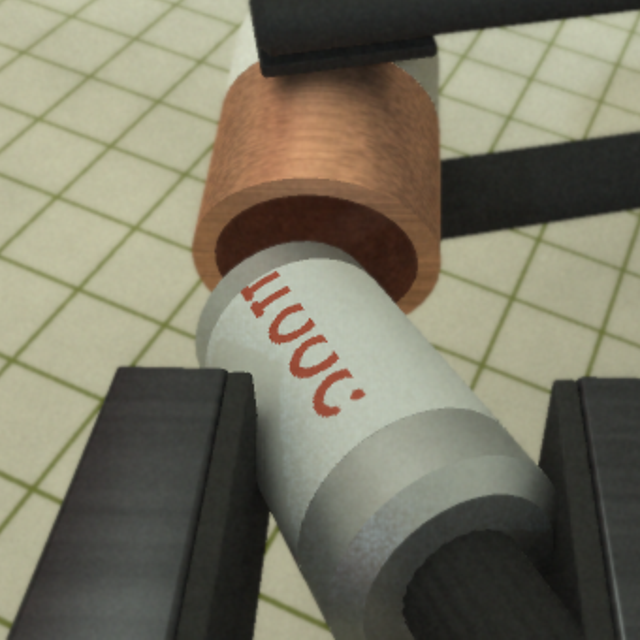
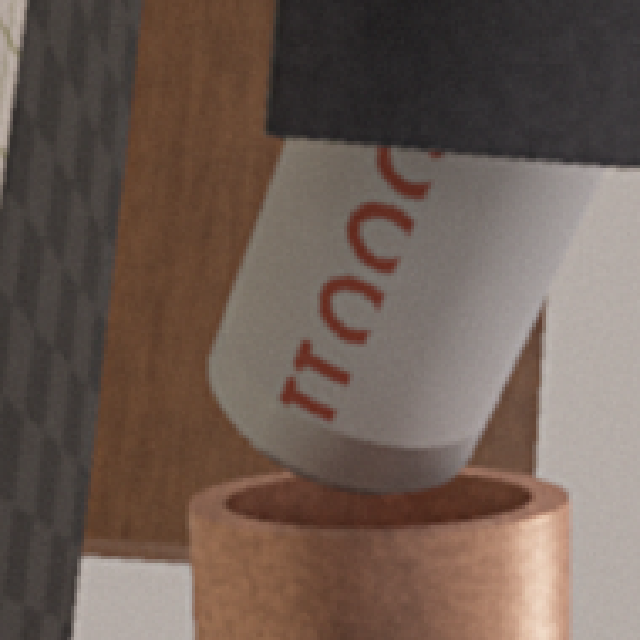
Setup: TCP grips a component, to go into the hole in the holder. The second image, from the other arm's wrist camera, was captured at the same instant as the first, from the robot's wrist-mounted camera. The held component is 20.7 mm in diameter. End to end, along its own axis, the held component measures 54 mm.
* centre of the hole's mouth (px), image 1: (316, 263)
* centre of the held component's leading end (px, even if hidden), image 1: (282, 317)
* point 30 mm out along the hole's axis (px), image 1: (290, 518)
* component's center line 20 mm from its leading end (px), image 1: (352, 421)
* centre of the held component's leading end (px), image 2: (333, 420)
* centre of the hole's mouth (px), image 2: (378, 497)
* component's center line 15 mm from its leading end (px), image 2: (401, 257)
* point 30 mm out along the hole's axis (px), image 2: (368, 84)
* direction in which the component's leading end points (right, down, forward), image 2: [-0.32, 0.77, 0.55]
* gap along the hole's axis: 5 mm
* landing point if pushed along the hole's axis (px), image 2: (335, 489)
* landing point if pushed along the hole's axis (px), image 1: (287, 280)
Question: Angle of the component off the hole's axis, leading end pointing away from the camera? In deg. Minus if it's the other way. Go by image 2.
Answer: 28
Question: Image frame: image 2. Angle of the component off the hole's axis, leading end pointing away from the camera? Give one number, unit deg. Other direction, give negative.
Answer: 28
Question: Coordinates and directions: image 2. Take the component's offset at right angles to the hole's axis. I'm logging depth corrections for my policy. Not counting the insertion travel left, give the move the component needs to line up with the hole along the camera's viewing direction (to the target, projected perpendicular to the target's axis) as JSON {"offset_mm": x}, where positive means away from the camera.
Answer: {"offset_mm": -4}
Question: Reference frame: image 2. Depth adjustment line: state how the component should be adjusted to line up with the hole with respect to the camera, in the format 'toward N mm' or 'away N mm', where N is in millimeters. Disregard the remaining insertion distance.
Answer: toward 4 mm
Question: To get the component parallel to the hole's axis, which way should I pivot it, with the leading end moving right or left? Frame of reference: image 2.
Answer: right
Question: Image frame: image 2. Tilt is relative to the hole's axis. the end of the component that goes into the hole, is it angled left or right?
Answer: left
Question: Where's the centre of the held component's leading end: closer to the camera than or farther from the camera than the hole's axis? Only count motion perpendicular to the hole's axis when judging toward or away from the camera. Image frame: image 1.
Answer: farther
